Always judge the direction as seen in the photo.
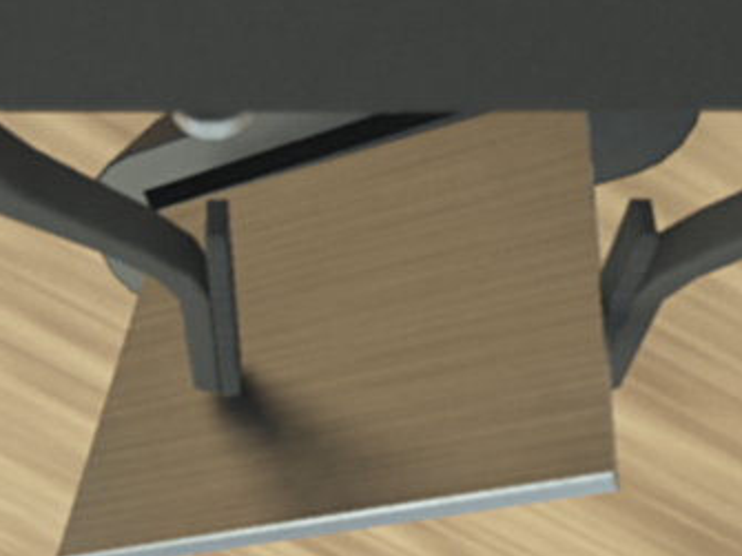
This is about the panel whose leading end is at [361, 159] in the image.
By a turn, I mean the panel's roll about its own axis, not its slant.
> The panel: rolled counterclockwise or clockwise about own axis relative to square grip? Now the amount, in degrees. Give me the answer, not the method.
Counterclockwise, 24 degrees
